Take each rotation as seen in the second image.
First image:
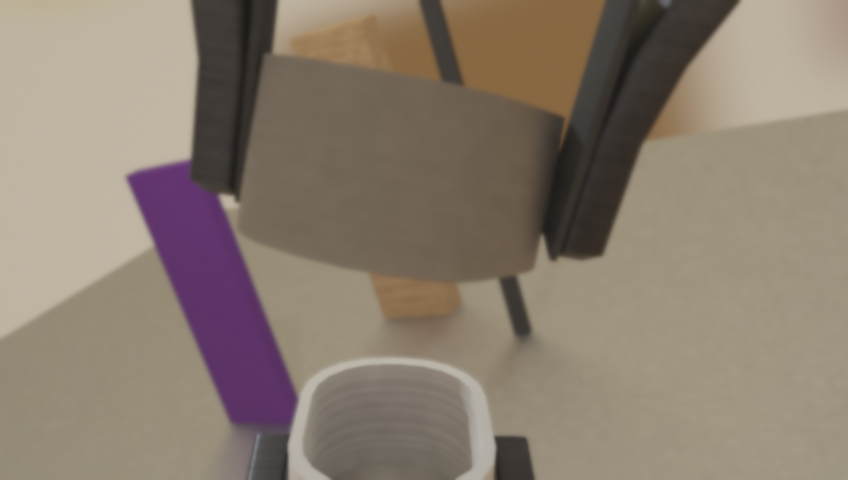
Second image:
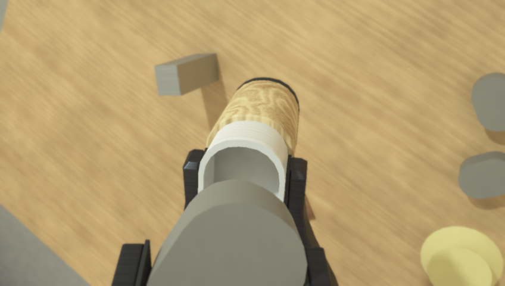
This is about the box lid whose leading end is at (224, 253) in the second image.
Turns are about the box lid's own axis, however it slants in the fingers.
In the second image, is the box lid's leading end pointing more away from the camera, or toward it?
Away
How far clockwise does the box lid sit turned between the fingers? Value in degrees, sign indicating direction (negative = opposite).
+31.1
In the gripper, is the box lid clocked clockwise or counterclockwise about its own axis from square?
Clockwise
